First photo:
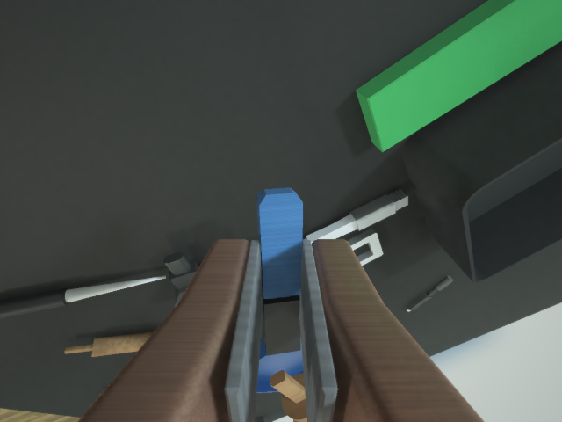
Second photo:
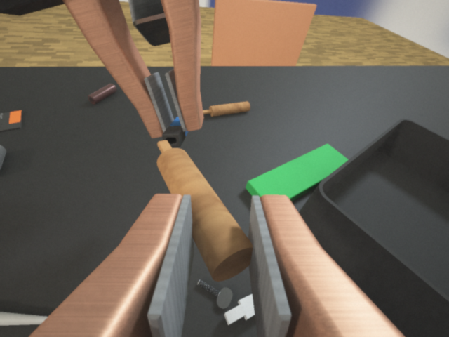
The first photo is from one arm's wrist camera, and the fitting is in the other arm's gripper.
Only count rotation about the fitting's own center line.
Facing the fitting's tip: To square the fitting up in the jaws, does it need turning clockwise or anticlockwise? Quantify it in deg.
3 deg clockwise
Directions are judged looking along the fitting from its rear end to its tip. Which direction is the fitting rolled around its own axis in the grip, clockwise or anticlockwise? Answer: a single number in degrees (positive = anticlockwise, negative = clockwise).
-3
